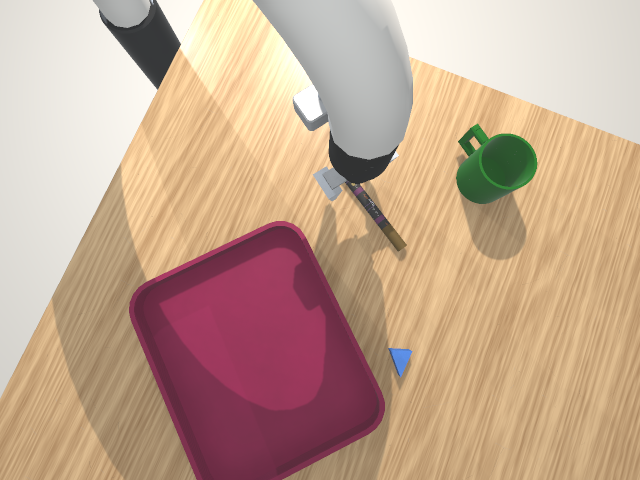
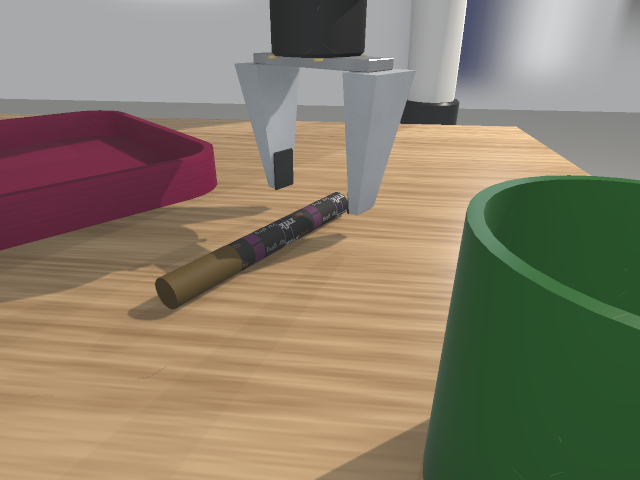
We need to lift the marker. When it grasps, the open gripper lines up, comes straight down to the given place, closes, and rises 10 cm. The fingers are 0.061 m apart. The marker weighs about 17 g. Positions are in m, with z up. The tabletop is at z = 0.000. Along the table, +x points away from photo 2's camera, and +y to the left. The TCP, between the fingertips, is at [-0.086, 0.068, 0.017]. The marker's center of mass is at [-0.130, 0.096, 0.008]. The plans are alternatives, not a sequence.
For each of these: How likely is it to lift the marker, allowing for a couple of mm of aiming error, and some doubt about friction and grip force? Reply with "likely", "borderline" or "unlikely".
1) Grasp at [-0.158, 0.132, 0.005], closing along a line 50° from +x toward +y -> likely
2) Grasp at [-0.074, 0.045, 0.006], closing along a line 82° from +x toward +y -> unlikely
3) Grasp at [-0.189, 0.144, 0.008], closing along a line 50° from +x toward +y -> borderline
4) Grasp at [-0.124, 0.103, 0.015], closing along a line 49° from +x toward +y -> unlikely
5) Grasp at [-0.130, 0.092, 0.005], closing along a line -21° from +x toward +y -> unlikely
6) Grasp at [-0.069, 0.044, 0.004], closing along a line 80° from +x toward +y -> unlikely
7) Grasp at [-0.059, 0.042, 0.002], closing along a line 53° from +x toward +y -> unlikely
